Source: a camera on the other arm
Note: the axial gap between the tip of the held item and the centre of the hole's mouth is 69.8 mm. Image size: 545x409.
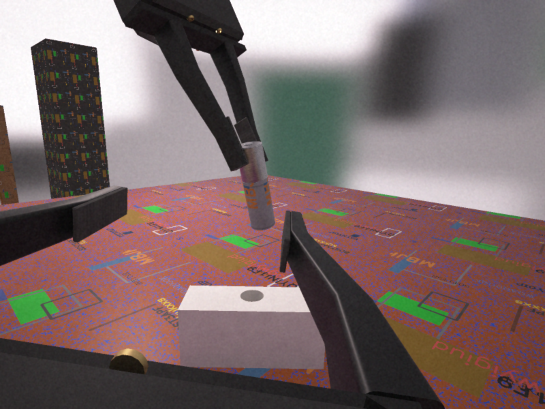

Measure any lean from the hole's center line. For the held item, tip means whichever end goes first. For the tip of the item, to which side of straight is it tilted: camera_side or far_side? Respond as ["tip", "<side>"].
["tip", "far_side"]

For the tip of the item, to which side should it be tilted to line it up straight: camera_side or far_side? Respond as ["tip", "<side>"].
["tip", "camera_side"]

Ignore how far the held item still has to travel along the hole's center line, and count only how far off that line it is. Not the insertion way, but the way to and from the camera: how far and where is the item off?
5 mm too close to the camera

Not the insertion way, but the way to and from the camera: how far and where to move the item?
5 mm farther from the camera

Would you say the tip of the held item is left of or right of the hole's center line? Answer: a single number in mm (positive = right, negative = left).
9

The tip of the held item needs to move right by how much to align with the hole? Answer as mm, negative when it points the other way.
-9

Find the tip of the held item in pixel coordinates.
(263, 224)

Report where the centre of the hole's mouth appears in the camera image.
(252, 295)

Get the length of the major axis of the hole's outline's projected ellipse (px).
24 px

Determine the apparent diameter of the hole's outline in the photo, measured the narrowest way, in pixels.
12 px

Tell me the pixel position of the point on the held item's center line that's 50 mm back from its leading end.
(253, 169)

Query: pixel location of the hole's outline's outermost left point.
(240, 295)

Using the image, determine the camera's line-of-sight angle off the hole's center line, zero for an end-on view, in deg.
61 deg

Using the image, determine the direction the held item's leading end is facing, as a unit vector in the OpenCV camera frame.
[0.15, 0.91, 0.39]

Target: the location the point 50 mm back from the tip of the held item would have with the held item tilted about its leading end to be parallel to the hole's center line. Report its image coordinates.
(264, 166)

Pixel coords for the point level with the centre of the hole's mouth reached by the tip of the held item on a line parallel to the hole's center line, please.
(261, 298)
